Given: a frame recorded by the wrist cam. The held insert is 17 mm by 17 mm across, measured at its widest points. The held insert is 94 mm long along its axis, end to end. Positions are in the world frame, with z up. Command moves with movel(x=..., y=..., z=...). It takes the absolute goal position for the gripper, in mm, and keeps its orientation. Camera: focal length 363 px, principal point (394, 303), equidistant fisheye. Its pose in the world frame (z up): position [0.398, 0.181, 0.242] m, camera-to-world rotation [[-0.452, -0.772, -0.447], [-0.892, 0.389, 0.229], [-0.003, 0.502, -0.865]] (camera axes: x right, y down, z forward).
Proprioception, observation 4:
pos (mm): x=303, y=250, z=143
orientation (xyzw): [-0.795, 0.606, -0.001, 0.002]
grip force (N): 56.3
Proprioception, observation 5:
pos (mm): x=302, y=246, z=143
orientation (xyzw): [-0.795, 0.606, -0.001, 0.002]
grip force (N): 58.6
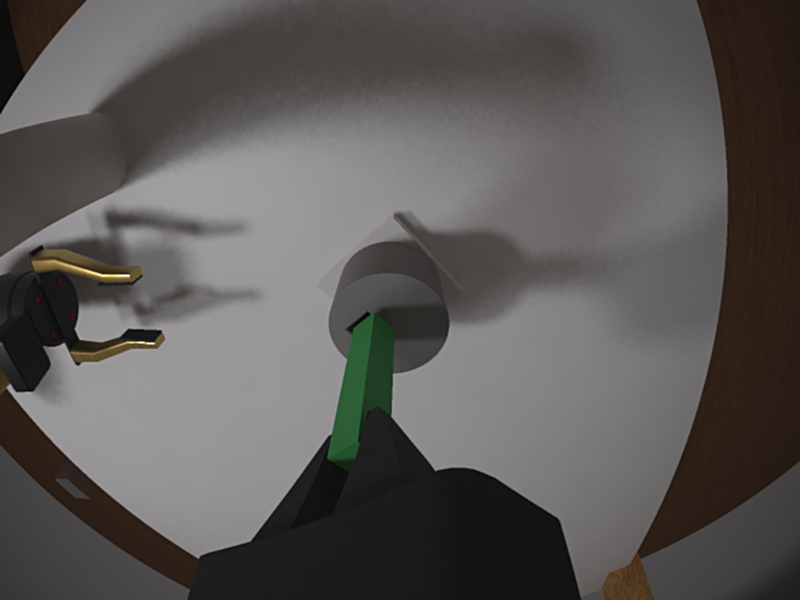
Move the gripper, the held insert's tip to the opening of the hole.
movel(x=300, y=252, z=138)
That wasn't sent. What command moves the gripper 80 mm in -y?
movel(x=302, y=166, z=143)
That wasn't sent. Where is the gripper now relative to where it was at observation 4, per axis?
x=-1, y=-4, z=0
